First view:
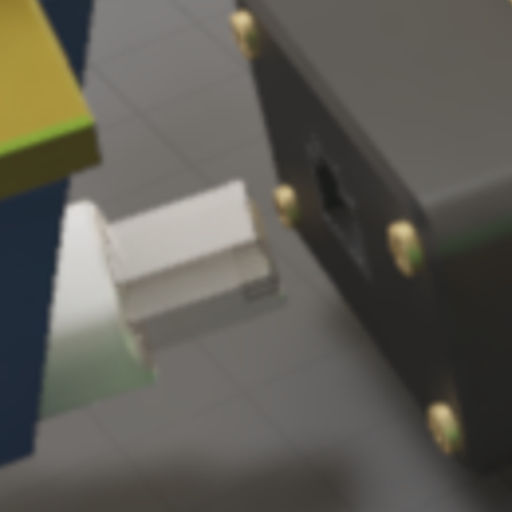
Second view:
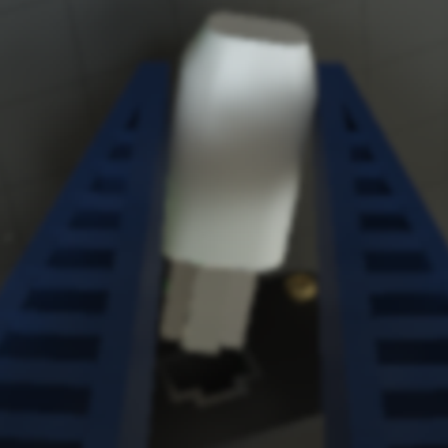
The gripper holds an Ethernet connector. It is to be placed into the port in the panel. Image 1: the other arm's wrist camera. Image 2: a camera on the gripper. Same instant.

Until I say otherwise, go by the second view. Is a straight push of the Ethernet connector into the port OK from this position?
No. Tilt the Ethernet connector's tail end 9° left and 12° toward the camera, pivoting on its tip. Turn it 23° counterclockwise, as seen from its tail end. Move the Ethernet connector 0.9 mm right. Then guide it straight in.
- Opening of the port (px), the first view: (338, 211)
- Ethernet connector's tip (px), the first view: (265, 243)
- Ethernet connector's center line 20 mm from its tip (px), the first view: (78, 306)
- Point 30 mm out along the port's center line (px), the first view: (59, 309)
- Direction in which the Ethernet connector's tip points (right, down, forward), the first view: [0.95, -0.32, 0.00]
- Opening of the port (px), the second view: (207, 368)
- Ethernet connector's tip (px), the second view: (200, 330)
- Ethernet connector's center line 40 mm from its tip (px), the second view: (248, 81)
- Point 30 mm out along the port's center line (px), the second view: (206, 218)
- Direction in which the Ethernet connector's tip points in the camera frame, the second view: [-0.14, 0.96, 0.25]
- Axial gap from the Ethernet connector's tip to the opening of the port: 8.4 mm
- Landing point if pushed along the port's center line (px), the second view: (200, 369)
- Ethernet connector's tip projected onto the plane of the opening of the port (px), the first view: (342, 216)
